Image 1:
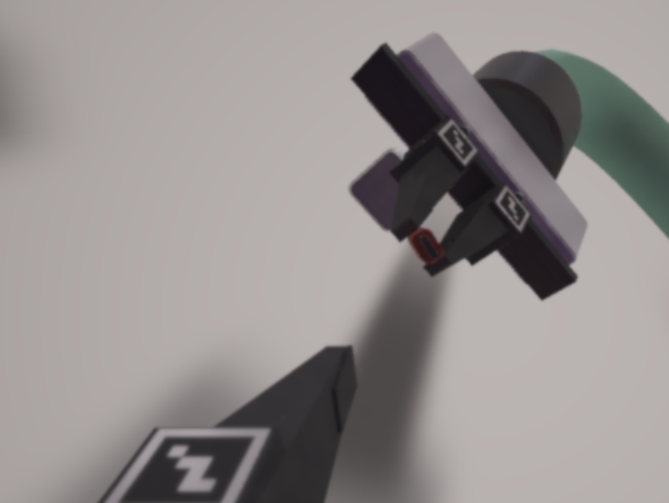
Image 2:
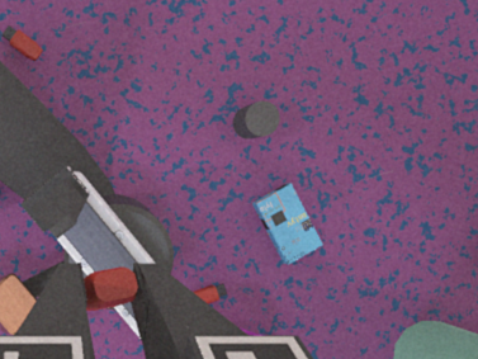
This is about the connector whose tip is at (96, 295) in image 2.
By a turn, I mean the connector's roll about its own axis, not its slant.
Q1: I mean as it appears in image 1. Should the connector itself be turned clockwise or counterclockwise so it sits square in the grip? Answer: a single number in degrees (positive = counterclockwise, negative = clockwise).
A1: 10.5

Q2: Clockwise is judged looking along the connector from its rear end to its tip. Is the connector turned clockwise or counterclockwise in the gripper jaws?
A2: Counterclockwise

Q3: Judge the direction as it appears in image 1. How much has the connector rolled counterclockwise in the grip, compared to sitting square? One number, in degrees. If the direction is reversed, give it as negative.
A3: -10.5

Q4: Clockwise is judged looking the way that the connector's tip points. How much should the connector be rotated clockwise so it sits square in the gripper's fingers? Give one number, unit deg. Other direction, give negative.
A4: 10.5
